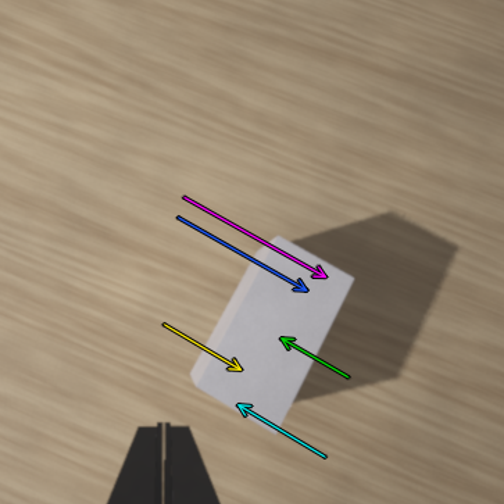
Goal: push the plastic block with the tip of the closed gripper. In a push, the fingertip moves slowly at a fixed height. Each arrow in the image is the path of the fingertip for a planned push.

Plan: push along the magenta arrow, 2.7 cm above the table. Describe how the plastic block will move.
It slides, and turns clockwise by about 50° (seen from above).
